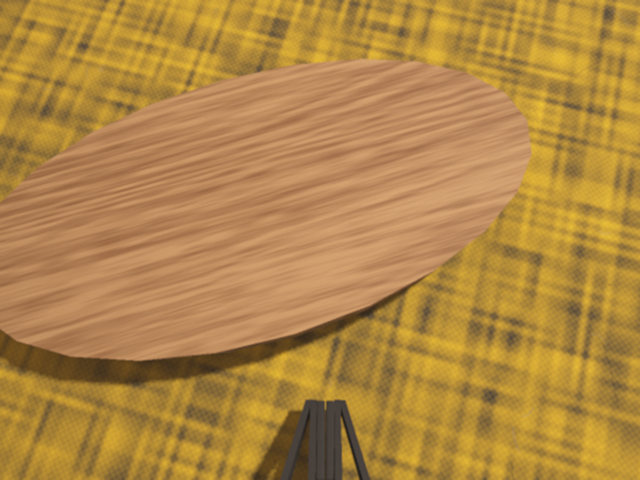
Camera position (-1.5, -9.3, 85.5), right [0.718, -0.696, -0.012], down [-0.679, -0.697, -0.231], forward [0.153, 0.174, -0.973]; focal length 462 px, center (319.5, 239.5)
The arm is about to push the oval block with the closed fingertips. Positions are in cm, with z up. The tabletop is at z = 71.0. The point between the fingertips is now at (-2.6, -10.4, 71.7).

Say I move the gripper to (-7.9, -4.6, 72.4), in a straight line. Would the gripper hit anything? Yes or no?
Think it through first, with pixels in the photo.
Path of the gripper's tip: (325, 403) to (37, 389)
Height above the table: 0.7 cm to 1.4 cm
Nothing is in the way.
Answer: No
